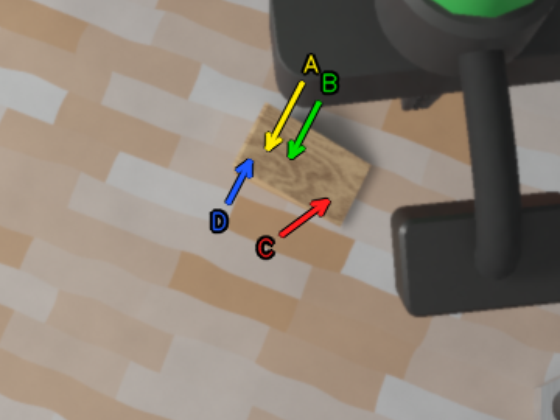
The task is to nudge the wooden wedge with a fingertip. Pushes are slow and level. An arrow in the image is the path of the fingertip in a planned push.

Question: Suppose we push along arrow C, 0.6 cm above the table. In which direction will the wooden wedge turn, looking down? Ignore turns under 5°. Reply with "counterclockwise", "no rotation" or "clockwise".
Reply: counterclockwise

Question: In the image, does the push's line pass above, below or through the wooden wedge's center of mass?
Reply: Below it

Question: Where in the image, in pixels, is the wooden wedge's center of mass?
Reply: (288, 159)
